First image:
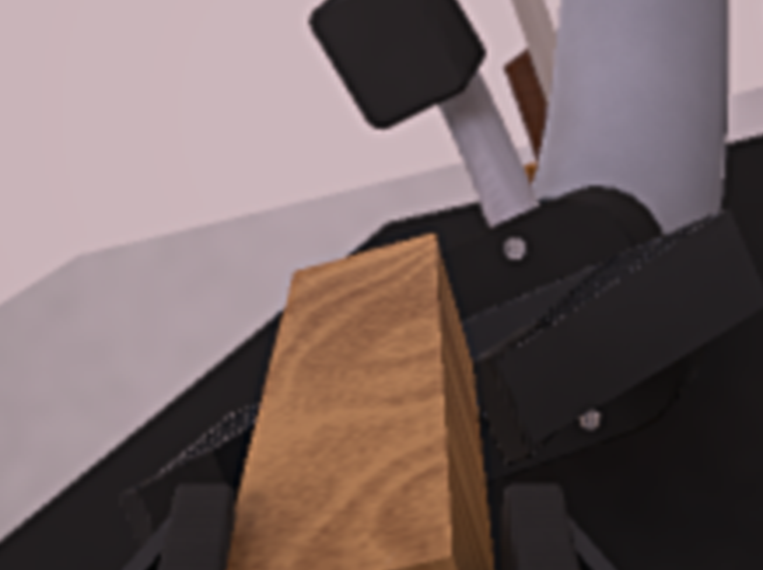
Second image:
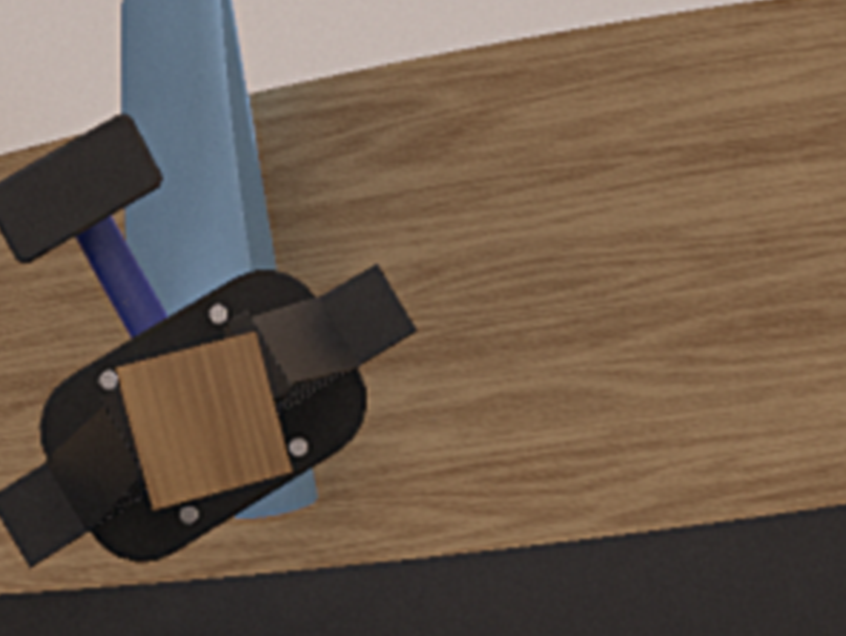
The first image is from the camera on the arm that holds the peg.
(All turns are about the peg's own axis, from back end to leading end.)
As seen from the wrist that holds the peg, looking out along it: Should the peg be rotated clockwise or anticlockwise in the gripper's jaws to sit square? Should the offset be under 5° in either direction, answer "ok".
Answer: Clockwise
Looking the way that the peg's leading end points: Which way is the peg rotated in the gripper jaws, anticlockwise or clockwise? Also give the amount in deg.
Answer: 16° anticlockwise
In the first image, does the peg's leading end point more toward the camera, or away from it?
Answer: Away
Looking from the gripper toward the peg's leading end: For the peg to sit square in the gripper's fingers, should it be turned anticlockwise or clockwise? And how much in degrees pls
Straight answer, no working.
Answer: 16° clockwise
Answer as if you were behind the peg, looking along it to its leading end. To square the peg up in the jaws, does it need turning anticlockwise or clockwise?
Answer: Clockwise
